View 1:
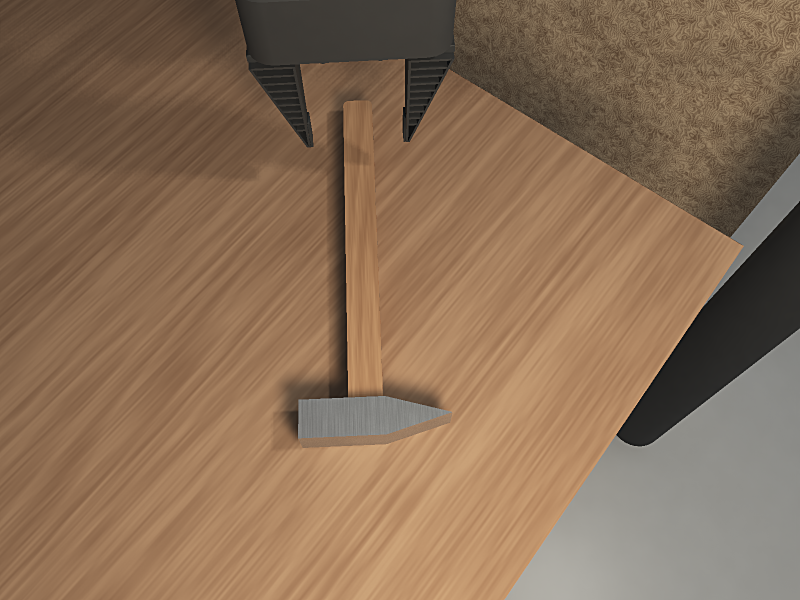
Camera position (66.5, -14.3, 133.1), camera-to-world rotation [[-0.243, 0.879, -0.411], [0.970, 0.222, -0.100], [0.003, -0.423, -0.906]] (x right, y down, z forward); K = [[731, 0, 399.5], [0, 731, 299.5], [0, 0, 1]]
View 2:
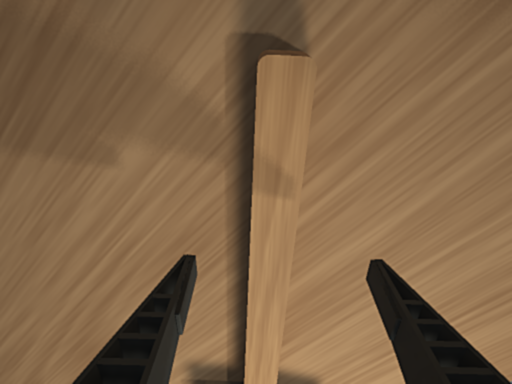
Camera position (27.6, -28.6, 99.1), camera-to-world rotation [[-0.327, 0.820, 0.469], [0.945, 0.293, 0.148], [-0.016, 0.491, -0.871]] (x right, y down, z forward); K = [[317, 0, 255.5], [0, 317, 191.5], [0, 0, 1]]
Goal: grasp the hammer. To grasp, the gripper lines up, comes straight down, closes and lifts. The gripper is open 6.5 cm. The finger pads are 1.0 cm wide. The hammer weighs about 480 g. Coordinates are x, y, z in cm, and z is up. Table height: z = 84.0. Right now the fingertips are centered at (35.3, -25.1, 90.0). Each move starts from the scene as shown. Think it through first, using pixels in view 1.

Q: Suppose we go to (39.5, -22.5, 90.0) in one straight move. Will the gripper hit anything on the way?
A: Path of the gripper's tip: (358, 139) to (378, 193)
Height above the table: 6.0 cm to 6.0 cm
Nothing is in the way.
Answer: No

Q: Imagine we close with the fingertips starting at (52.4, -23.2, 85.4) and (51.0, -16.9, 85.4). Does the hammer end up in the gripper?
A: Open fingertips: (320, 384) and (415, 386)
Their height above the table: 1.4 cm
Way in: clear.
The fingers overlap it by 0.5 cm from their tips.
Width at the pads: 2.3 cm
Once gripped, the pads press on it head-on.
Weight: about 480 g
Center of mass: (361, 393), 0.6 cm horizontally from the middle of where it's gripped
The pads can hold that.
Answer: Yes

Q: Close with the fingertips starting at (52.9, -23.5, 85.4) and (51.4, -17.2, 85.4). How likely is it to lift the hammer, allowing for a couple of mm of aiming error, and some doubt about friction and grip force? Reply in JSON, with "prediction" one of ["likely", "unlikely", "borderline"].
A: Open fingertips: (314, 390) and (409, 391)
Their height above the table: 1.4 cm
Way in: clear.
The fingers overlap it by 0.5 cm from their tips.
Width at the pads: 2.3 cm
Once gripped, the pads press on it head-on.
Weight: about 480 g
Center of mass: (361, 393), 0.2 cm horizontally from the middle of where it's gripped
The pads can hold that.
Answer: {"prediction": "likely"}

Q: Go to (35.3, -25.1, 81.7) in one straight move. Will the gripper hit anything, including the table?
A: Path of the gripper's tip: (358, 139) to (363, 201)
Height above the table: 6.0 cm to -2.3 cm
After 6.1 cm, a finger hits the table at (402, 179).
Answer: Yes

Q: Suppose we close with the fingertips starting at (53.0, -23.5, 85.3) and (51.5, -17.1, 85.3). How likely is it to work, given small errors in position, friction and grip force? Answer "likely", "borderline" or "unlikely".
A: Open fingertips: (314, 392) and (410, 394)
Their height above the table: 1.3 cm
Way in: clear.
The fingers overlap it by 0.7 cm from their tips.
Width at the pads: 2.3 cm
Once gripped, the pads press on it head-on.
Weight: about 480 g
Center of mass: (361, 393), 0.2 cm horizontally from the middle of where it's gripped
The pads can hold that.
Answer: likely
